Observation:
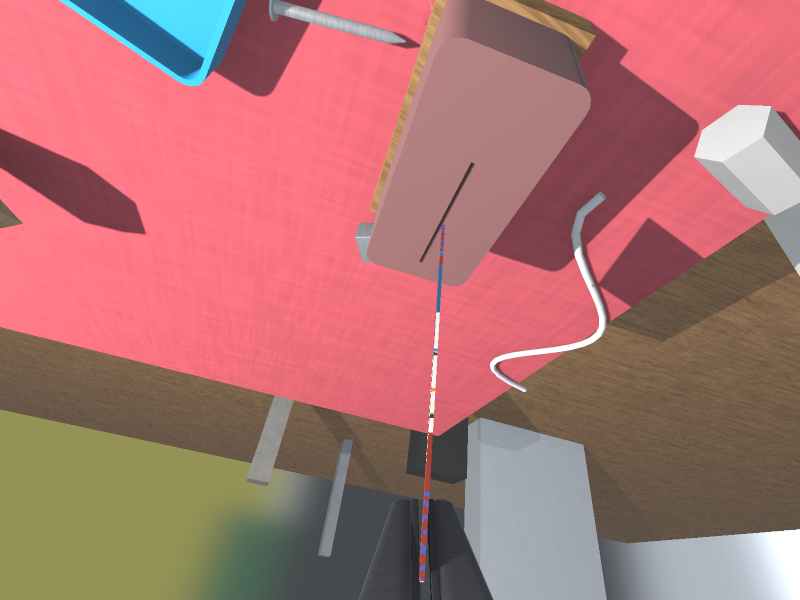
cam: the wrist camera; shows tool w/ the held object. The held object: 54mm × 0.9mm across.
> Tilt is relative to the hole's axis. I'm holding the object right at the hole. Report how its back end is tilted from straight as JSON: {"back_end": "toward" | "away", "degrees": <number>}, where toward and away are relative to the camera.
{"back_end": "away", "degrees": 4}
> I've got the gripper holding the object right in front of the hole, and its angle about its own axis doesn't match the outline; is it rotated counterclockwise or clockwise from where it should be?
It's rotated 19° counterclockwise from where it should be.
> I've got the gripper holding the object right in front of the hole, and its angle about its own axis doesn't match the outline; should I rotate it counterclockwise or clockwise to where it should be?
Rotate it 19° clockwise.
